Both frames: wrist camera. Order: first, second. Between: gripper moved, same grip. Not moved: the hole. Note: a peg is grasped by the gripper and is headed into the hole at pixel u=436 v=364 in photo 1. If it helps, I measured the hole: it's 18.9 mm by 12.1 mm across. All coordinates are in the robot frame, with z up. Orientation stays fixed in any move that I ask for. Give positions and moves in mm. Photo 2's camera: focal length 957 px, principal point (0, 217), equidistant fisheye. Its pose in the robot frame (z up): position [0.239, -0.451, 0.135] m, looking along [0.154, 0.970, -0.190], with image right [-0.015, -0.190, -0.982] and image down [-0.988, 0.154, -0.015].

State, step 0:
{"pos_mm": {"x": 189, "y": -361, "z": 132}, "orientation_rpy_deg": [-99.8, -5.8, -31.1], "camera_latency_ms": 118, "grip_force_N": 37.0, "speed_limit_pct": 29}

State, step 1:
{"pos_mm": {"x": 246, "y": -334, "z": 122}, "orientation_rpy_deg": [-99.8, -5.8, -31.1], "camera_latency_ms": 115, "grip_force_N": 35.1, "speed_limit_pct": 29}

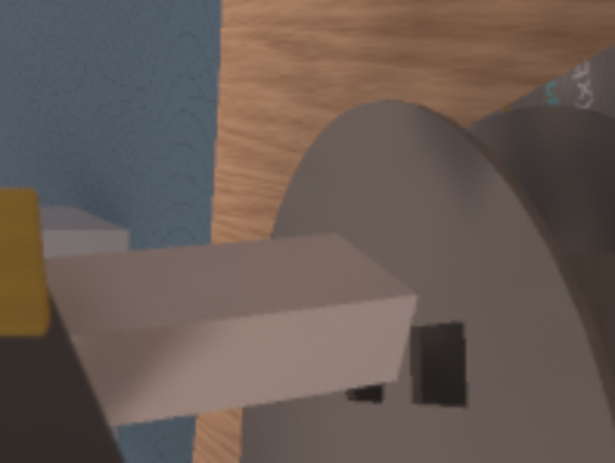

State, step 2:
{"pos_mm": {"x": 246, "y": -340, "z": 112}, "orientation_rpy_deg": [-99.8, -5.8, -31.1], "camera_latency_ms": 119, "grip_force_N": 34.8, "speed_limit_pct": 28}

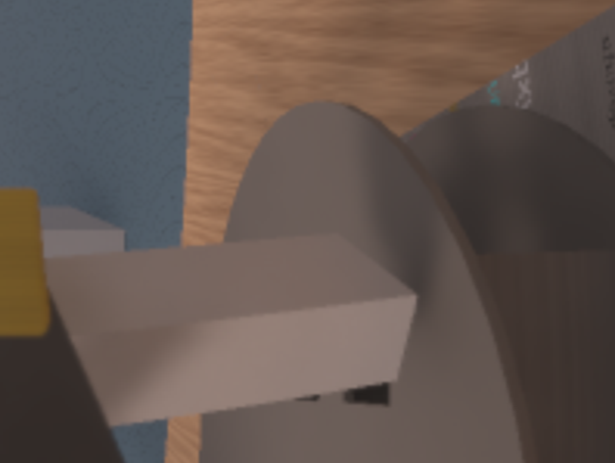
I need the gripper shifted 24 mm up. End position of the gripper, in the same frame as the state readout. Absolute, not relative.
{"x": 246, "y": -340, "z": 136}
